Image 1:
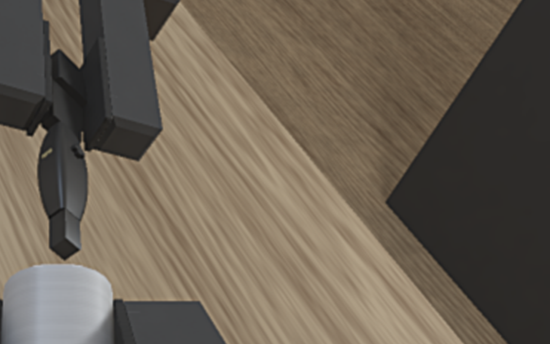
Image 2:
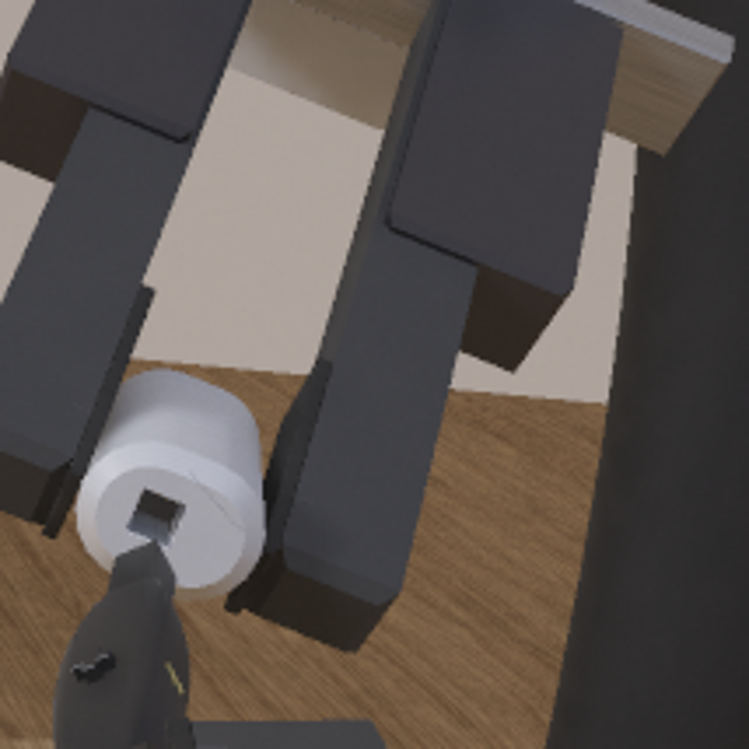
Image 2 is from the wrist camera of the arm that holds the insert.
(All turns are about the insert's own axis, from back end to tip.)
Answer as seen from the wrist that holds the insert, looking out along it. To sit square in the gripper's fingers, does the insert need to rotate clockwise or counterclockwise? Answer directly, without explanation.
clockwise
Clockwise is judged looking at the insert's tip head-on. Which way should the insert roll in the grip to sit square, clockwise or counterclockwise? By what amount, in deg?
26 degrees counterclockwise
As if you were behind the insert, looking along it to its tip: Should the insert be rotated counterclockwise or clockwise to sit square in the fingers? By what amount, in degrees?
26 degrees clockwise
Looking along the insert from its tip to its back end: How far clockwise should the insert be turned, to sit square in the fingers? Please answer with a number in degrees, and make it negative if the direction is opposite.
-26
